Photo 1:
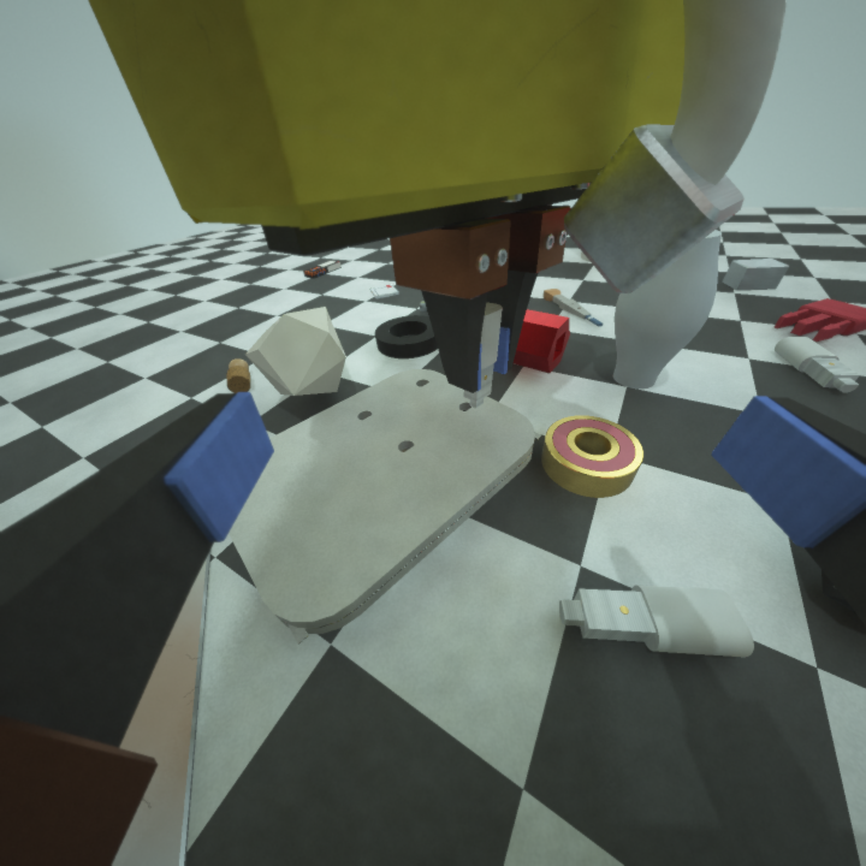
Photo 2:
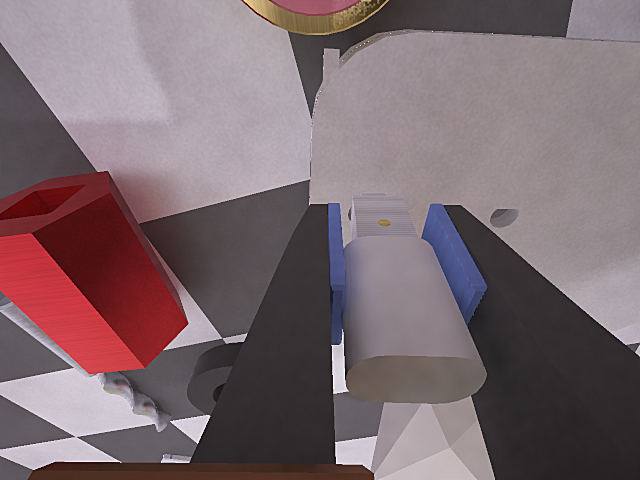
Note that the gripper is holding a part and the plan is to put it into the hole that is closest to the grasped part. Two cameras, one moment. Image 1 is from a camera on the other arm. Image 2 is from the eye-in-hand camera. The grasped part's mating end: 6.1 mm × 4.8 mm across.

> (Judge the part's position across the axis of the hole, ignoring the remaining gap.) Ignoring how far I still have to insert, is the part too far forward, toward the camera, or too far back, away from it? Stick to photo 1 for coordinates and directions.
It's too far forward.
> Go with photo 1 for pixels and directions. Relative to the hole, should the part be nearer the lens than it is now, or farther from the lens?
Farther
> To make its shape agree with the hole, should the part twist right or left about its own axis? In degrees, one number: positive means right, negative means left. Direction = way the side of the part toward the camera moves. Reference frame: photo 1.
-2
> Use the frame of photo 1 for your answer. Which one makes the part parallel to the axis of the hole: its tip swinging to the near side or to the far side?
far side
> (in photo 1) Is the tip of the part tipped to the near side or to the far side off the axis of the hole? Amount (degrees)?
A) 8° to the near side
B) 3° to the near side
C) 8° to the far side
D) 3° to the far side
B
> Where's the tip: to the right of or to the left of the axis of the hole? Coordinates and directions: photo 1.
right
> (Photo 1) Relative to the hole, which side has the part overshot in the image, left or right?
Right
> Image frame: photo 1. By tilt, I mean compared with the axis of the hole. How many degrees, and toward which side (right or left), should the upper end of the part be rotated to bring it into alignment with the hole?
3° to the left
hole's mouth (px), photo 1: (466, 406)
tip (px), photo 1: (476, 404)
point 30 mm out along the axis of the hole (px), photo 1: (465, 347)
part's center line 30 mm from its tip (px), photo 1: (481, 340)
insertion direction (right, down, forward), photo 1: [0.07, 0.75, 0.66]
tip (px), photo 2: (372, 199)
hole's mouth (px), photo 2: (362, 213)
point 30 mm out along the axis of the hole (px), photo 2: (387, 308)
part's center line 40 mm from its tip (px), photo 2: (410, 366)
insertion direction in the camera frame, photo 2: [-0.04, -0.60, 0.80]
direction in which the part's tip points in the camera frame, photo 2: [0.03, -0.59, 0.80]
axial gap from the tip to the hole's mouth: 5.2 mm
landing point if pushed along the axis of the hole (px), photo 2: (368, 188)
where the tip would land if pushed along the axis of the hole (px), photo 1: (476, 413)
